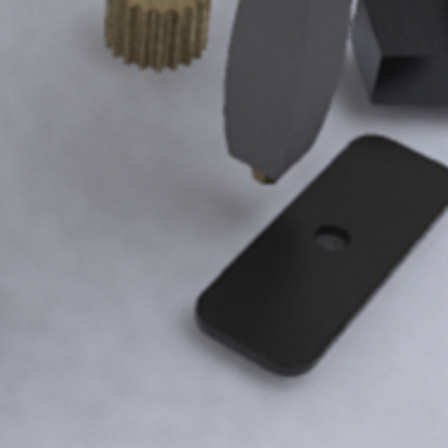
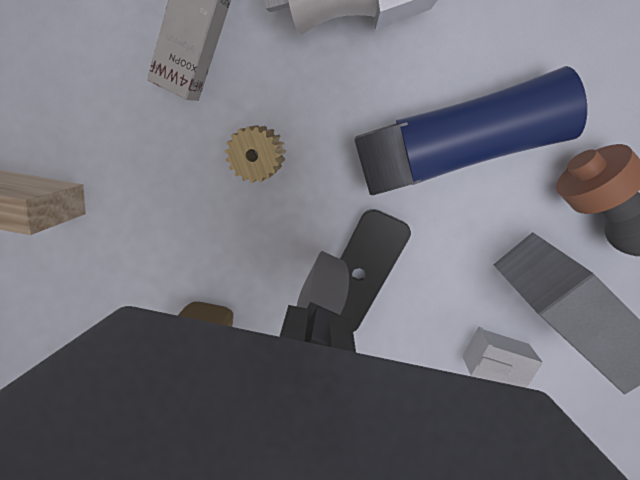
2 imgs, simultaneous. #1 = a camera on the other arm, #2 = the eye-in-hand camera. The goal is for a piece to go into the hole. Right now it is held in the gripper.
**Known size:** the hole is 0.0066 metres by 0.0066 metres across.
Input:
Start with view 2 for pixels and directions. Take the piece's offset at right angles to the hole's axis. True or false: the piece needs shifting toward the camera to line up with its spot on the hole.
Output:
False
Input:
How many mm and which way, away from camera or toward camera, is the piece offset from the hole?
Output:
8 mm toward the camera.
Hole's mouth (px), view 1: x=332, y=236
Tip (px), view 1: x=266, y=175
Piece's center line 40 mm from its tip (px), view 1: x=295, y=2
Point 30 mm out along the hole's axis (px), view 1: x=360, y=115
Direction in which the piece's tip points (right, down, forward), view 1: [-0.06, 0.67, 0.74]
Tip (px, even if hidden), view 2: x=328, y=261
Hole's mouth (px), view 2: x=358, y=274
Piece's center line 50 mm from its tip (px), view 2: x=318, y=320
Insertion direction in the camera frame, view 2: [0.08, -0.32, 0.94]
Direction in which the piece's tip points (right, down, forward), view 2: [0.08, -0.32, 0.94]
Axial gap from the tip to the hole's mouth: 4 mm
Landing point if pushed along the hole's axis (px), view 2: x=328, y=257
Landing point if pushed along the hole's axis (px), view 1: x=263, y=191
